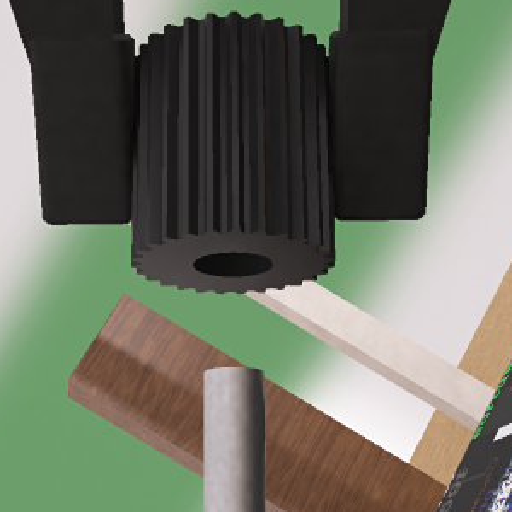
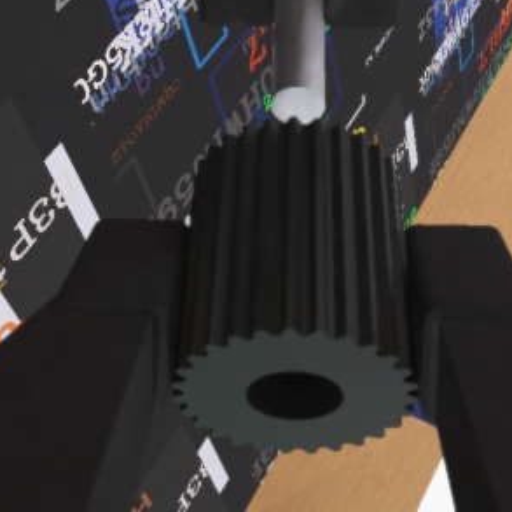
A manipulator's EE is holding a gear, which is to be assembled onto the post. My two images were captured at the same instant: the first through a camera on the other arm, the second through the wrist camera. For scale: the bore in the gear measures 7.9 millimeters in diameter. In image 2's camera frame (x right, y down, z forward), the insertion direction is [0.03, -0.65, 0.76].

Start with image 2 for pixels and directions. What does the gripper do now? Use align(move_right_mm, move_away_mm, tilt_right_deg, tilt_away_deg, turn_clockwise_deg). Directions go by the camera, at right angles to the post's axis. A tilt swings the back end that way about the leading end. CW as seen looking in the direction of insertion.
align(0.0, 0.0, 0, 0, 0)
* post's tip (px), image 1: [233, 372]
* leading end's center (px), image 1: [233, 265]
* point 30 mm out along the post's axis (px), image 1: [231, 83]
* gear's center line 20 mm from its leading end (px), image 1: [231, 77]
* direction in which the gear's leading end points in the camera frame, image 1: [0.01, 0.97, -0.22]
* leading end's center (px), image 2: [297, 186]
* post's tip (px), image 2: [297, 106]
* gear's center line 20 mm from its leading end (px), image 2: [294, 381]
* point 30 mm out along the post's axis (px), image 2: [294, 373]
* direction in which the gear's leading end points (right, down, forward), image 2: [0.03, -0.65, 0.76]
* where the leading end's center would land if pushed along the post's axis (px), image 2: [297, 106]
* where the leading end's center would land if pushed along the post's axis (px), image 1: [233, 372]
